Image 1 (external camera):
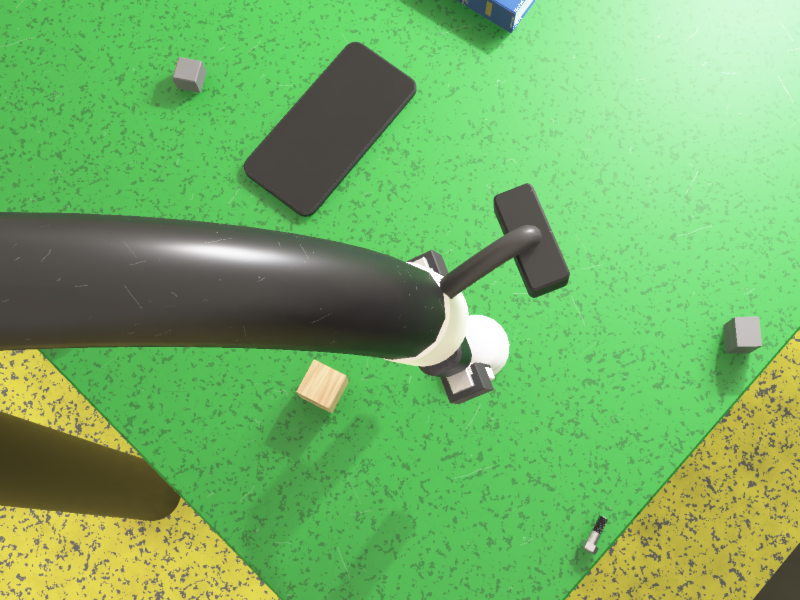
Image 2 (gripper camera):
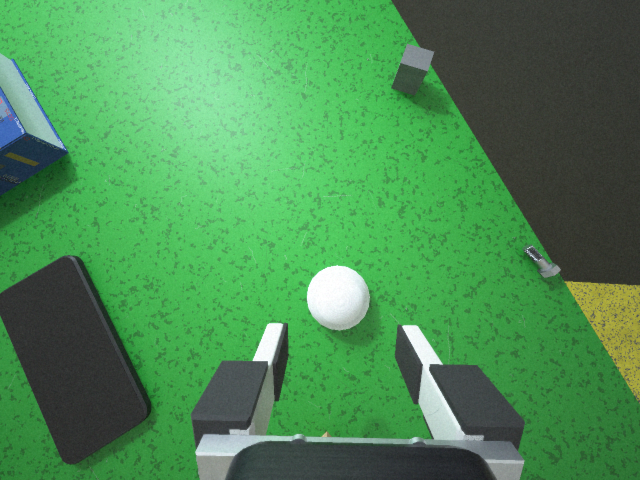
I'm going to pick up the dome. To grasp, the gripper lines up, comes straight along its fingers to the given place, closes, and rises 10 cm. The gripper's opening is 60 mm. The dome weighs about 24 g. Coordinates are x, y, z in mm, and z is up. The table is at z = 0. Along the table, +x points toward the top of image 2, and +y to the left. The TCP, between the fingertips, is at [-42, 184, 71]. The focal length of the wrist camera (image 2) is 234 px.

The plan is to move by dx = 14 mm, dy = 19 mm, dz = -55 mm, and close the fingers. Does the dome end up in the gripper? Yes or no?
No

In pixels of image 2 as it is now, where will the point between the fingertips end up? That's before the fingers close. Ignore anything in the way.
[312, 300]

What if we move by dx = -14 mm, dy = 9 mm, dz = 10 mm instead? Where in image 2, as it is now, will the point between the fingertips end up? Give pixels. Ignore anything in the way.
[326, 374]

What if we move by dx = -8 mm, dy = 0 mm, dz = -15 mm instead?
[340, 345]
